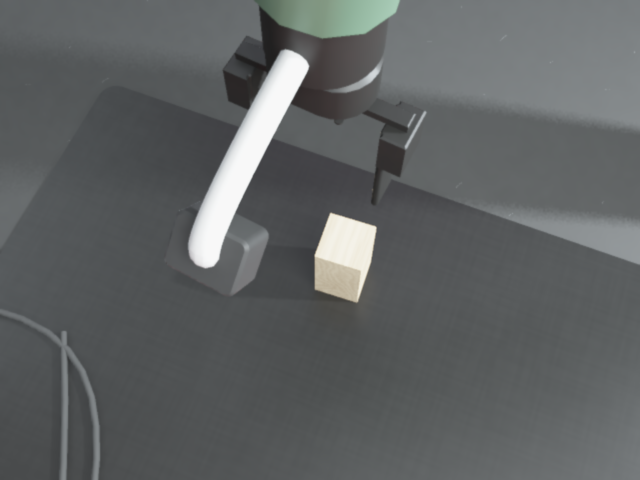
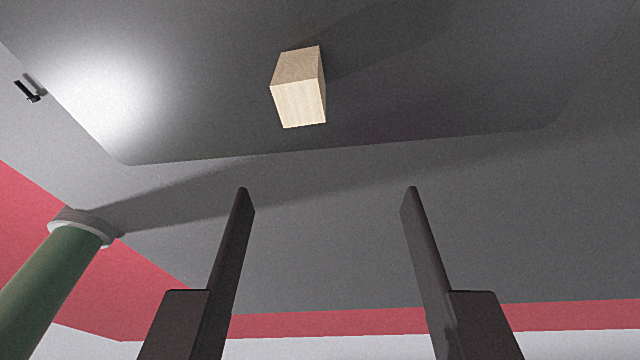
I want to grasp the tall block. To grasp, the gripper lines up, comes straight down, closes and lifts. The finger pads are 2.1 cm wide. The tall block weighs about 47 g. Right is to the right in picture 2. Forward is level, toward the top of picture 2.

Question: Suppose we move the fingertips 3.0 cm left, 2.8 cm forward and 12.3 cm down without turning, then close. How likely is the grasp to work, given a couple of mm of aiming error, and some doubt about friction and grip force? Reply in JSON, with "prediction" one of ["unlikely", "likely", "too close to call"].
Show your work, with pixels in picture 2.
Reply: Open fingertips: [237, 49] and [335, 47]
Their height above the table: 3.1 cm
Way in: clear.
The fingers overlap it by 3.4 cm from their tips.
They meet a corner or a slope.
That's too steep for friction to hold.
Answer: {"prediction": "unlikely"}
